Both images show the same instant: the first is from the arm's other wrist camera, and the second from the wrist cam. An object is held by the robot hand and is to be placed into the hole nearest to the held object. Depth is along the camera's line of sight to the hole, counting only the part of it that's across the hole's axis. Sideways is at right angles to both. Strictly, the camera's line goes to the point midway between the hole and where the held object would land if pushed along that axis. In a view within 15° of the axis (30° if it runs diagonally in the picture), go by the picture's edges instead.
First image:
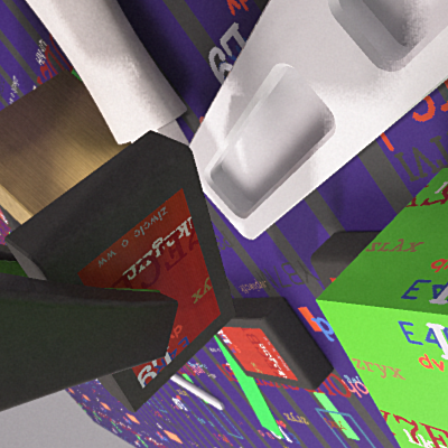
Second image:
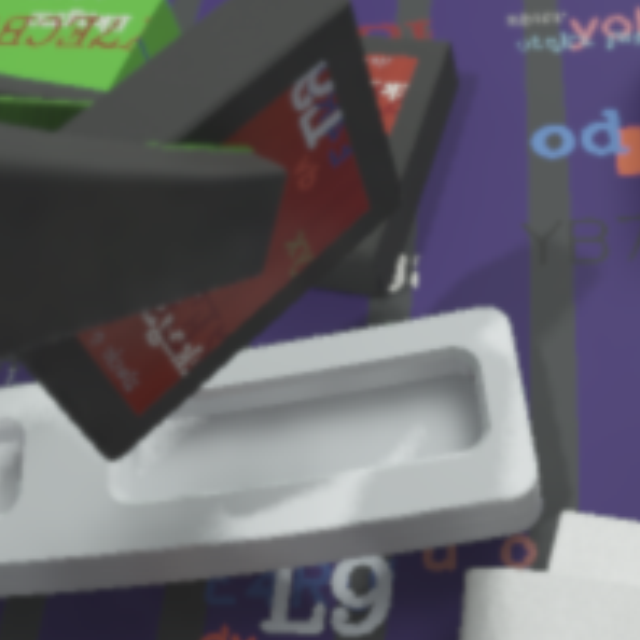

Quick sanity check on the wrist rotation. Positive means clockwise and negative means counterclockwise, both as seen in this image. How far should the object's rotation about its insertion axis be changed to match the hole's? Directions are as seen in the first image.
40°
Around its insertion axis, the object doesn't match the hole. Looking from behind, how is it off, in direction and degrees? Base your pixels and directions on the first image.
Counter-clockwise by 40°
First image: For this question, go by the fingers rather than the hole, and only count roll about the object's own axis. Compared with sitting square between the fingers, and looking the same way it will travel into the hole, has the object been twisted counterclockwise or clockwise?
clockwise
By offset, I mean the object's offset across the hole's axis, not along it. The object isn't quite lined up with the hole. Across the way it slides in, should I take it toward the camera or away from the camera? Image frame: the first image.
away
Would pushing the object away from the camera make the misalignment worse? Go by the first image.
No
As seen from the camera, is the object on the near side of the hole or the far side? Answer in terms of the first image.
near
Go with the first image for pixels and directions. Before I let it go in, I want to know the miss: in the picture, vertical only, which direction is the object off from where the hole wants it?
Down
